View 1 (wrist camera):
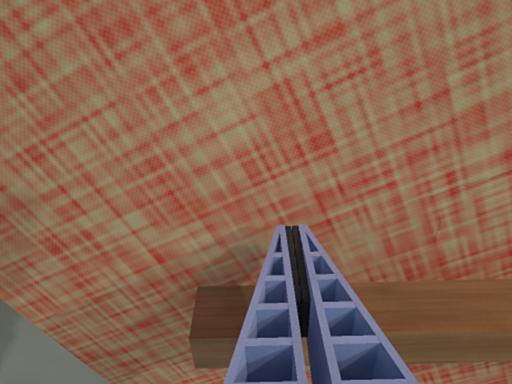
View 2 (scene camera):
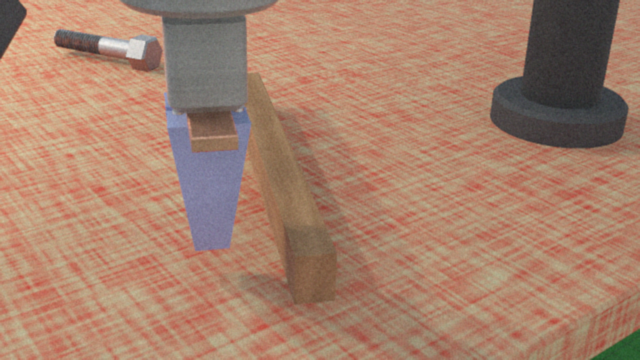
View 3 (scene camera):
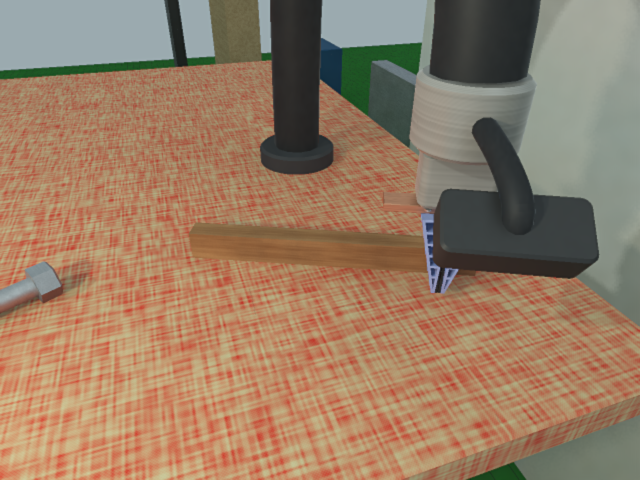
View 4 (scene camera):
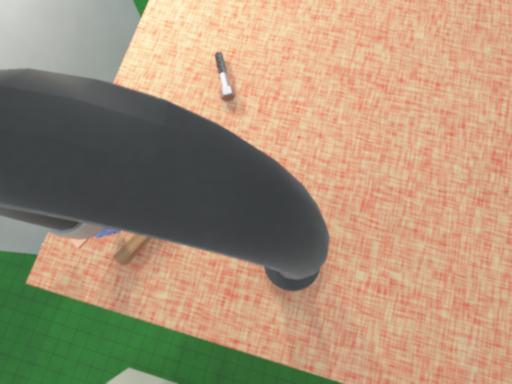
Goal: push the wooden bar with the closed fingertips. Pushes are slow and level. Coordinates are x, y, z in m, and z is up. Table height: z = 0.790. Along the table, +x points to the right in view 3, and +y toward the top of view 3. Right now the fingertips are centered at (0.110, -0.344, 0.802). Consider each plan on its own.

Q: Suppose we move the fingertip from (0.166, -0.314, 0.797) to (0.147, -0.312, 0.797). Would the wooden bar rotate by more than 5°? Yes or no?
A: No

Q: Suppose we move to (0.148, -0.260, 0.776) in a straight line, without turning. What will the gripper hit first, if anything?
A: The wooden bar

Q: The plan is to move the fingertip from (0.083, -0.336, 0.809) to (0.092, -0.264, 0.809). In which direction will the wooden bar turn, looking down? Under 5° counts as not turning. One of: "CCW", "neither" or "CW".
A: CCW

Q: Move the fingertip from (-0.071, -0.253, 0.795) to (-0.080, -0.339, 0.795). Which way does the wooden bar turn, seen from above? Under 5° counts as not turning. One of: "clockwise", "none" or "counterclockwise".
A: counterclockwise

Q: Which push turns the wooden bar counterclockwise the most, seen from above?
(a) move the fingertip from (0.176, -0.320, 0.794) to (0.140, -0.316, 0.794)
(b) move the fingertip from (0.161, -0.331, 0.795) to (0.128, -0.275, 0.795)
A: (b)

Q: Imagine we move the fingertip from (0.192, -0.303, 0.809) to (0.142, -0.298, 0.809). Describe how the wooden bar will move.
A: It slides along with almost no turn.

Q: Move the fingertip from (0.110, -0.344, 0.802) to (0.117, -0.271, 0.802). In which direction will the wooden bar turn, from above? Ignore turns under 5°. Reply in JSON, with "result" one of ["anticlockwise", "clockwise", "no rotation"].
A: {"result": "anticlockwise"}

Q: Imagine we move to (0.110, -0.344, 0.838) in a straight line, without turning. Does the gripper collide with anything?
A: No.

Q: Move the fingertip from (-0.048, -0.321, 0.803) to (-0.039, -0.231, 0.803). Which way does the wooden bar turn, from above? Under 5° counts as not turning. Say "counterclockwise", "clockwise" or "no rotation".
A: clockwise

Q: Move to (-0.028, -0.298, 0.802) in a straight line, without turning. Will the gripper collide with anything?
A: Yes.

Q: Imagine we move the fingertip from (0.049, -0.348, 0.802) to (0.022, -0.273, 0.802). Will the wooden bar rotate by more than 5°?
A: No

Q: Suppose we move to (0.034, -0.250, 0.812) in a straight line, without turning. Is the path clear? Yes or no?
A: No
